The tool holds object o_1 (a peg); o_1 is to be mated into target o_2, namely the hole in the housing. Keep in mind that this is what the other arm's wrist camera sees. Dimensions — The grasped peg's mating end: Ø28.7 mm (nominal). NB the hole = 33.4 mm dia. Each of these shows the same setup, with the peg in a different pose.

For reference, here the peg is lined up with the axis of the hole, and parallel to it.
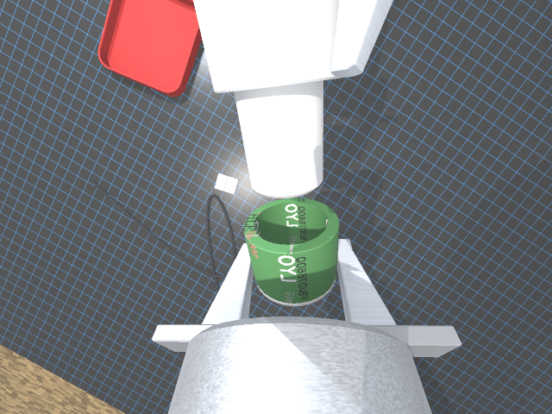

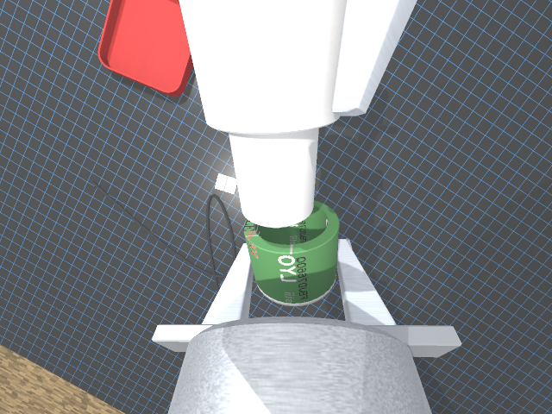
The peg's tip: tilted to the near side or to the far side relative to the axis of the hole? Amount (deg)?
Far side, 4°
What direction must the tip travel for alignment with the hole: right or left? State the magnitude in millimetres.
Right, 4.9 mm
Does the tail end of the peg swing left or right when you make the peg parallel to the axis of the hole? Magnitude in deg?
Left, 4°
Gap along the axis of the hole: 9.9 mm

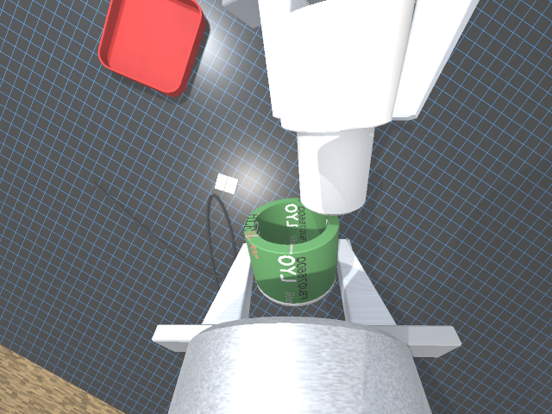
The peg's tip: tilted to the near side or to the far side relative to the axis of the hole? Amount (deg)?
0°
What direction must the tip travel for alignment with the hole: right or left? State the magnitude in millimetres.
Left, 19.0 mm
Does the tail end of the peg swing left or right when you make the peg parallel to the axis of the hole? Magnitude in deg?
0°
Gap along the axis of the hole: 4.3 mm

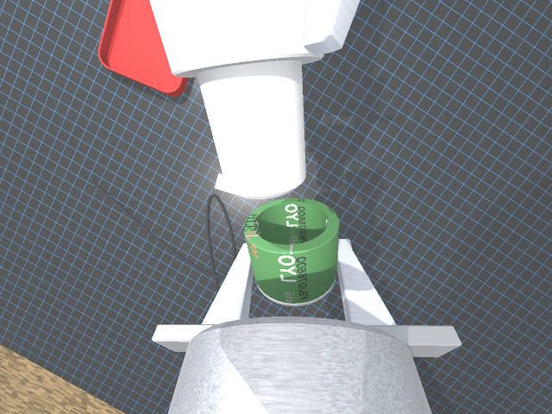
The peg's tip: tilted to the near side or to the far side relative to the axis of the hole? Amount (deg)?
0°
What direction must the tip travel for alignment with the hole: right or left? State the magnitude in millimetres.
Right, 7.8 mm
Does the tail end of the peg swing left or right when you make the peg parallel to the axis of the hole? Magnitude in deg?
0°
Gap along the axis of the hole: 22.8 mm

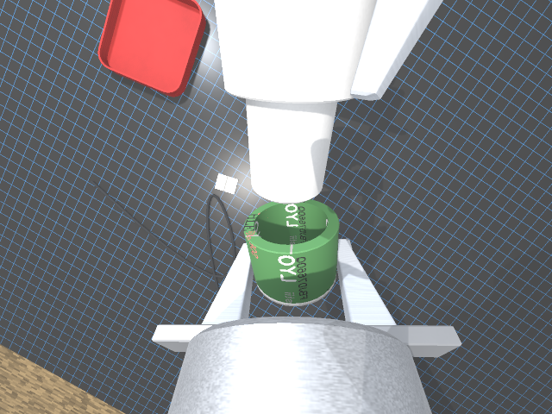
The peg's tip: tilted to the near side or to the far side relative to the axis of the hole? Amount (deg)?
Far side, 7°
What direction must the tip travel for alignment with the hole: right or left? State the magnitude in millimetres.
Right, 0.2 mm
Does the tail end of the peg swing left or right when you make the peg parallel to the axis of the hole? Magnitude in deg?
Left, 7°
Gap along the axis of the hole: 16.8 mm

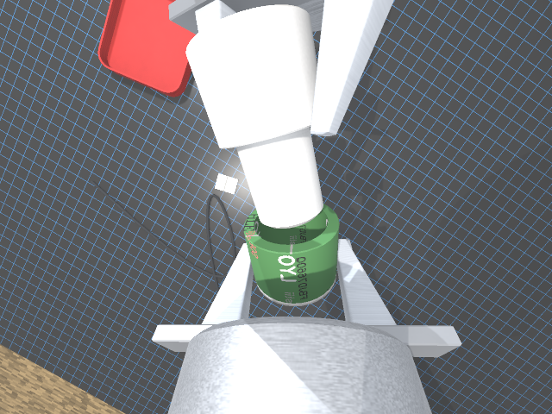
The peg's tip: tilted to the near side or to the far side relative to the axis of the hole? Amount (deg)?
Near side, 7°
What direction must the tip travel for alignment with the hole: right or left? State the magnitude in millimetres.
Left, 0.8 mm
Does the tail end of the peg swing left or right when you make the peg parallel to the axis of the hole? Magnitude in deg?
Right, 8°
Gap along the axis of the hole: 3.1 mm
